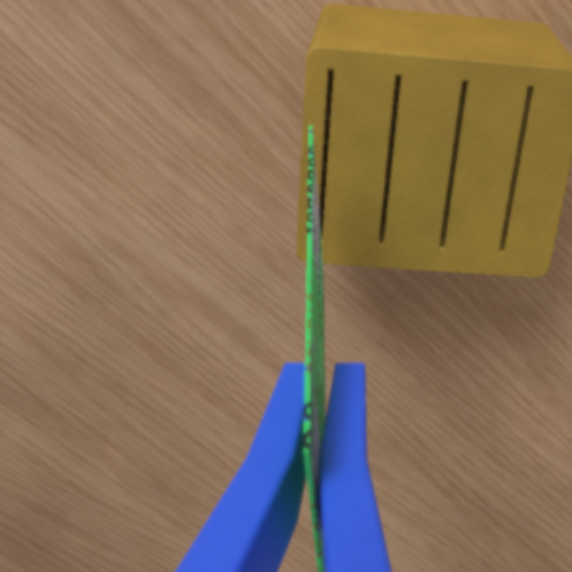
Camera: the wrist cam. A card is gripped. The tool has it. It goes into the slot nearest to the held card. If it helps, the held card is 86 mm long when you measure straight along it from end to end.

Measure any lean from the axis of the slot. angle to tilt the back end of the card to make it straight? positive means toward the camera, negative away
+9°
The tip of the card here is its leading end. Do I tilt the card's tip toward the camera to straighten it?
No.
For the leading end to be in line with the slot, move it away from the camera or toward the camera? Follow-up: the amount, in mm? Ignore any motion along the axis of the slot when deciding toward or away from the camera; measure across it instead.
6.3 mm toward
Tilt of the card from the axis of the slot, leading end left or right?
Left
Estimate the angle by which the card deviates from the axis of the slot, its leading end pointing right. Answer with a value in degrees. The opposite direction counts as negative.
-6
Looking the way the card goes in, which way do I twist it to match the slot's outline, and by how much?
Clockwise, 6°
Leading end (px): (317, 207)
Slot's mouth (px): (325, 159)
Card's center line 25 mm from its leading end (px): (317, 276)
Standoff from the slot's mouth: 16.6 mm
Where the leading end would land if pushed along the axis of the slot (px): (322, 178)
